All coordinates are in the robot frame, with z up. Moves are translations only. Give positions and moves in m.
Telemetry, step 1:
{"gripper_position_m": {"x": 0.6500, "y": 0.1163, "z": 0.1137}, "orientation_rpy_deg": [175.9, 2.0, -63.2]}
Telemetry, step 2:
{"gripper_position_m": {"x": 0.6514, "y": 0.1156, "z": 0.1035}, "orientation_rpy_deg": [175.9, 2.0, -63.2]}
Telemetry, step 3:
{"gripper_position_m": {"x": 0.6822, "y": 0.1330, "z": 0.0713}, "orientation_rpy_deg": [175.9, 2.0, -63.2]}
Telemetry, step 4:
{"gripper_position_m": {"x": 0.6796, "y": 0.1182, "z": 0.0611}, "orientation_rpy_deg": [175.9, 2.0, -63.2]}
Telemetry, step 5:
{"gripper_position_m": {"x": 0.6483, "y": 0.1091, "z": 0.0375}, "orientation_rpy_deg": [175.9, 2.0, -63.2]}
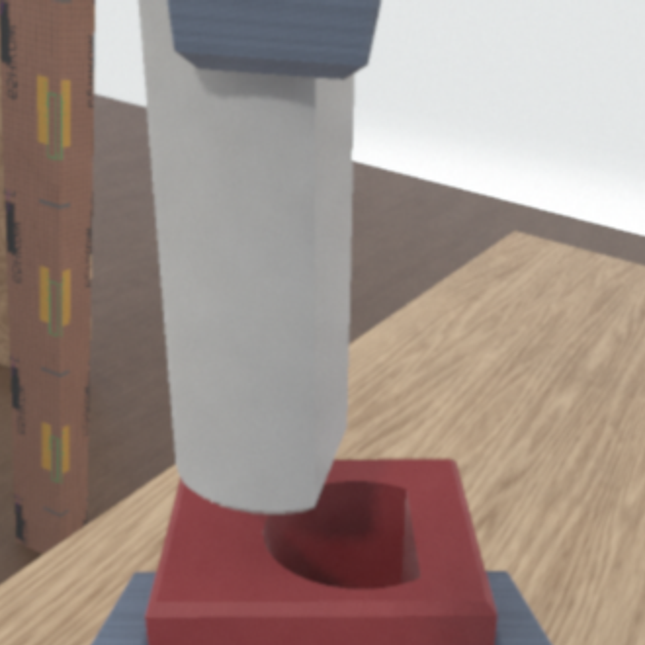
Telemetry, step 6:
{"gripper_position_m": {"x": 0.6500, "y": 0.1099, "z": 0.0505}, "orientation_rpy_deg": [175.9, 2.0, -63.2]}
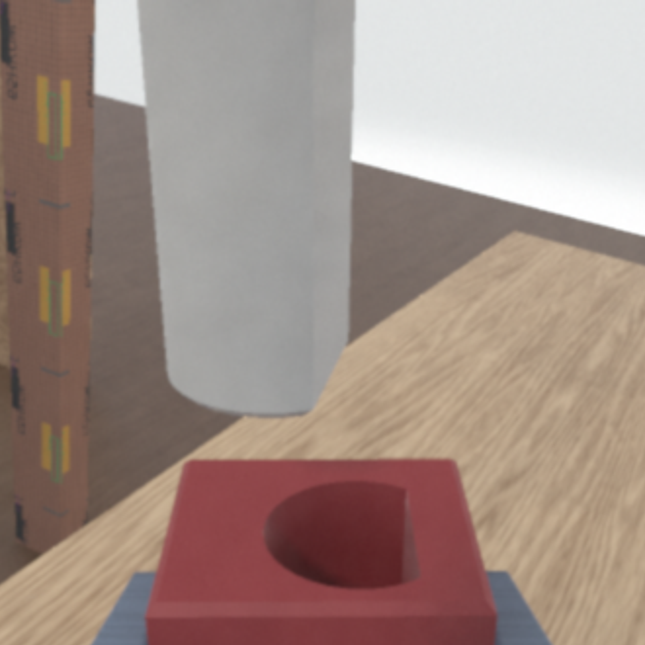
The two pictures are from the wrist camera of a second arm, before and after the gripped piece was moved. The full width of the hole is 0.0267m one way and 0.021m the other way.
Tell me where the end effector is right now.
{"x": 0.6500, "y": 0.1099, "z": 0.0505}
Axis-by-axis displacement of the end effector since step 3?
{"x": -0.0322, "y": -0.0231, "z": -0.0208}
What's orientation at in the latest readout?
[175.9, 2.0, -63.2]
